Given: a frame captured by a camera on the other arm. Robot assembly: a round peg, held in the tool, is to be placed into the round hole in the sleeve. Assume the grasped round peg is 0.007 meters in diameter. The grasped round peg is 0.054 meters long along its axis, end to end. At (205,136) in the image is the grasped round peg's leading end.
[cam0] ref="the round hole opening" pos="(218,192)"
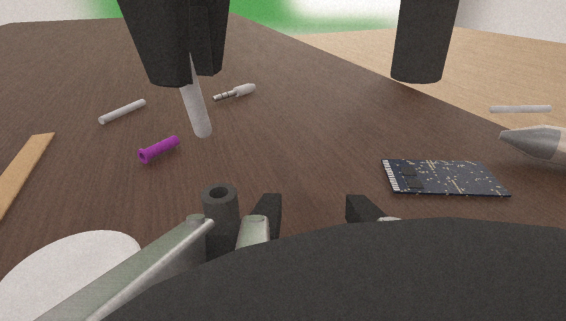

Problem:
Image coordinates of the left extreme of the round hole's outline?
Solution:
(209,194)
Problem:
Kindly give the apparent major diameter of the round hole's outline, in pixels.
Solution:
20
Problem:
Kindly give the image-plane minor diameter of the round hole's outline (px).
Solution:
11
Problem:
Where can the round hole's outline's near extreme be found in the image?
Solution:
(219,198)
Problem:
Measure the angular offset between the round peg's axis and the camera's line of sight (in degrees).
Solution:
56
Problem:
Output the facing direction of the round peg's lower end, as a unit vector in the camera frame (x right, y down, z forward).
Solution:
[0.09, 0.75, 0.66]
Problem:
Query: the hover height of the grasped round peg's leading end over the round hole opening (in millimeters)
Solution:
27
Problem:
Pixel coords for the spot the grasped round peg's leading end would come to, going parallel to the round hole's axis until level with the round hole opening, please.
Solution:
(213,191)
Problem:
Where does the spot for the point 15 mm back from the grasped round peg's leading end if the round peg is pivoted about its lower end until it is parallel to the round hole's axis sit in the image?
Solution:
(199,100)
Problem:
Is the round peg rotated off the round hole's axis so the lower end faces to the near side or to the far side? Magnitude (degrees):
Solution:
10° to the far side
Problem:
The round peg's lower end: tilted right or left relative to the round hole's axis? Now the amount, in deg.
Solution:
7° right
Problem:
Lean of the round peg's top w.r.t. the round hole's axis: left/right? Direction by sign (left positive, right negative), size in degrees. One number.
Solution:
+7
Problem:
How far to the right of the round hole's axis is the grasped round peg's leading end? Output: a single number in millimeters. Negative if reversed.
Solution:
-2
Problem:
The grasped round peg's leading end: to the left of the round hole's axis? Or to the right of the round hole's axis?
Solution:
Left
